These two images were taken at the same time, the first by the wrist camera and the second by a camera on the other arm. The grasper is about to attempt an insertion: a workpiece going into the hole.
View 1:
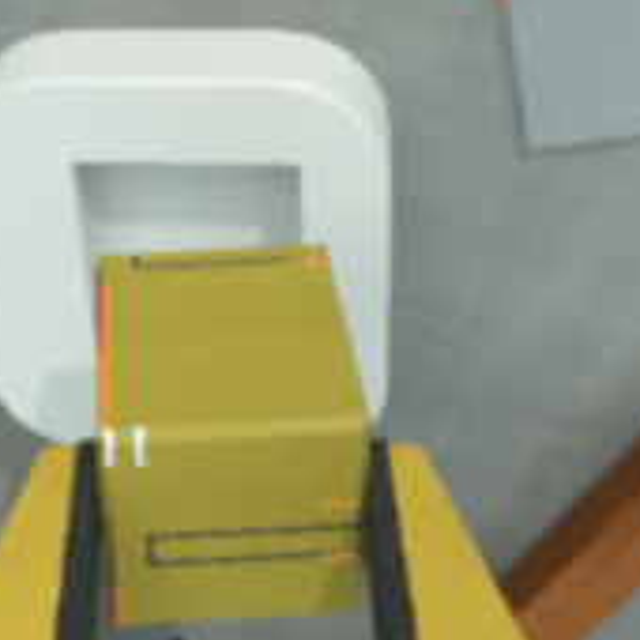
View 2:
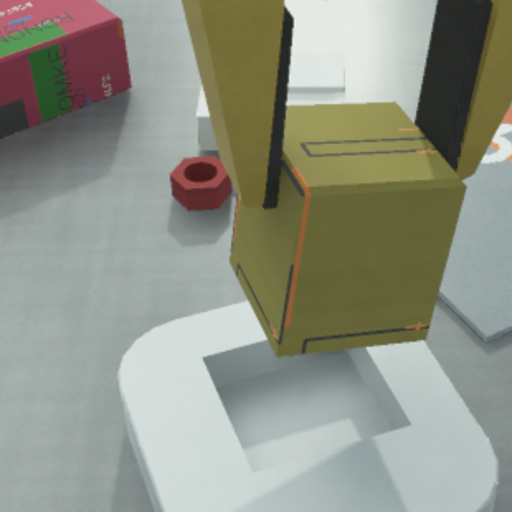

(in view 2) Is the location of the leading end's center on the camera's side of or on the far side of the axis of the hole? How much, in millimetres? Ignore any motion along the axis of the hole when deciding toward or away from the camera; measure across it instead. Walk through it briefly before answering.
View 2: leading end at (324, 304), hole at (303, 390)
View 1: leading end at (212, 336), hole at (191, 255)
Let g be the gap along the axis, d the offset away from view 2's camera, and s the offset to the right in view 2
s ≈ 2.9 mm
In view 2 it looks 11.2 mm out along the axis: 0.68 g + 0.73 d - 0.01 s = 11.2
In view 1 it looks 6.9 mm out along the axis: 0.62 g - 0.77 d + 0.13 s = 6.9
Solving: g = 13.7 mm, d = 2.6 mm
So: far side, 2.6 mm

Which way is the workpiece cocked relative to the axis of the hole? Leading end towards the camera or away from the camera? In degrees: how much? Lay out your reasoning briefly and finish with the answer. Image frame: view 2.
If it were straight, the workpiece would be seen about 47° from end-on
It's seen about 54° from end-on
Its tail end leans 54 - 47 = 7° away from the camera, so its leading end points towards the camera
So: towards, 7 degrees

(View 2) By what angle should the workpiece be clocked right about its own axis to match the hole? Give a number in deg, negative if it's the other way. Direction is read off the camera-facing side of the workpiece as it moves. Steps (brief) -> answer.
Across its leading end, its midline runs from (256, 311) to (389, 298)
Matched to the hole, that would run from (257, 312) to (388, 296)
So it's rolled about 2° left
So: 2

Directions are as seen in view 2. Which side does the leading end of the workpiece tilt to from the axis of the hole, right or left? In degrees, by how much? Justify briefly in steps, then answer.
Leading end at (324, 304)
20 mm back along its center line: (349, 170)
If it were straight, that would be at (324, 179)
The difference has a component of 24.8 px right
At about 8.41 px/mm, that's 24.8 / 8.41 = 2.9 mm
Its tail end leans asin(2.9 / 20) = 8° that way, so its leading end points left
So: left, 8 degrees

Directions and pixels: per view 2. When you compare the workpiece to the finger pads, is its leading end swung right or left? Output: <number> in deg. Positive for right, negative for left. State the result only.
-4

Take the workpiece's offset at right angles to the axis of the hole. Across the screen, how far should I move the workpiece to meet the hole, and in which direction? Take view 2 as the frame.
2.9 mm to the left

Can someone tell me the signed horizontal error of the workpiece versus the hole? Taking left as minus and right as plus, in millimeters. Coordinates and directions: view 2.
+2.9 mm

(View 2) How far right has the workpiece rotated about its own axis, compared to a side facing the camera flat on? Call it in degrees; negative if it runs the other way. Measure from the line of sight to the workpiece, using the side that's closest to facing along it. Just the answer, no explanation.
26

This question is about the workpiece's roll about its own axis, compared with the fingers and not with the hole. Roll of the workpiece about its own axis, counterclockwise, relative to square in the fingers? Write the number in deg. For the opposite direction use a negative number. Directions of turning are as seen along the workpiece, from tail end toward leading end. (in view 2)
0
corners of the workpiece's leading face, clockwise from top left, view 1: (105, 257), (315, 246), (312, 409), (116, 420)
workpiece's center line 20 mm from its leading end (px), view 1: (231, 493)
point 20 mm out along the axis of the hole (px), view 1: (166, 393)
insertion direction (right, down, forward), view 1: [0.14, -0.51, 0.85]
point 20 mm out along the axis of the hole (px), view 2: (301, 281)
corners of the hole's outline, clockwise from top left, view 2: (201, 357), (347, 317), (412, 424), (252, 472)
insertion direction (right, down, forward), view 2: [0.01, 0.70, 0.71]
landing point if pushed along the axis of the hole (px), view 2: (323, 376)
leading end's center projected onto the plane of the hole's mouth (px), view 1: (226, 245)
